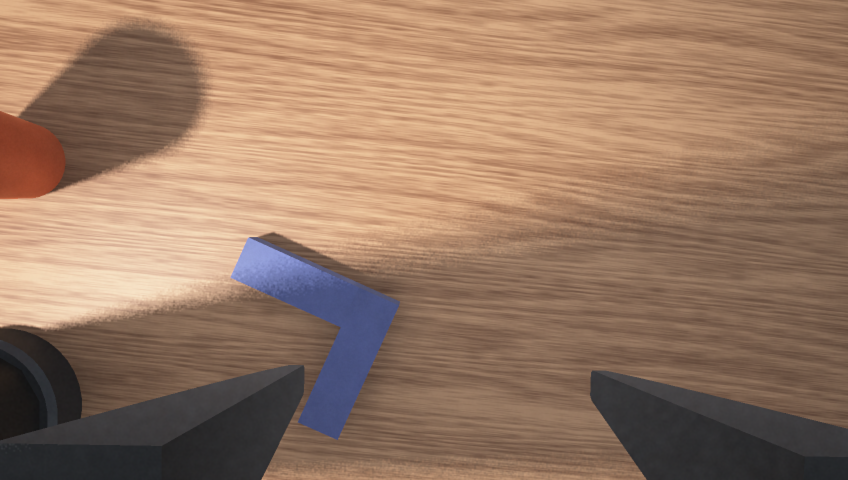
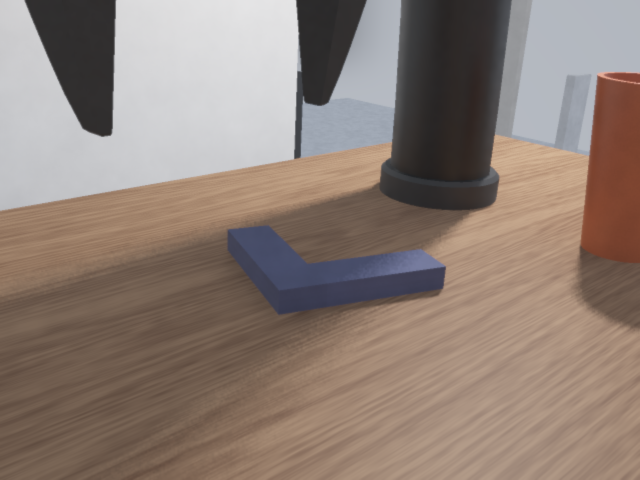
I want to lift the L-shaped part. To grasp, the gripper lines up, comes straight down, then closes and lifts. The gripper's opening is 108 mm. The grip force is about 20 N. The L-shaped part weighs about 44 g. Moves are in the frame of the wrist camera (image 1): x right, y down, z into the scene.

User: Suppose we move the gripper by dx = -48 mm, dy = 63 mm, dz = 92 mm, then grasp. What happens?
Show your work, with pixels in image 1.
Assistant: Open fingertips: [267, 435] and [449, 438]
Their height above the table: 4 mm
Way in: clear.
The fingers overlap it by 9 mm from their tips.
They only catch its edge, so the first finger pushes it aside.
Answer: A finger catches its edge, and pushes it aside.
